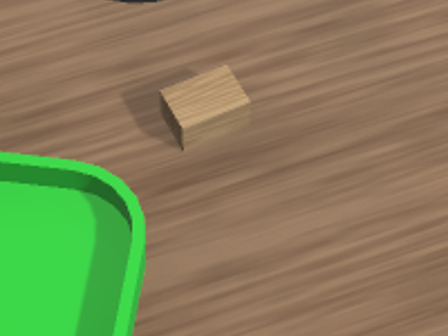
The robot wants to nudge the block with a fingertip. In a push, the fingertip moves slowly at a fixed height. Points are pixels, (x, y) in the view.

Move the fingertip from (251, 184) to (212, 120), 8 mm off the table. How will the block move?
It slides along with almost no turn.
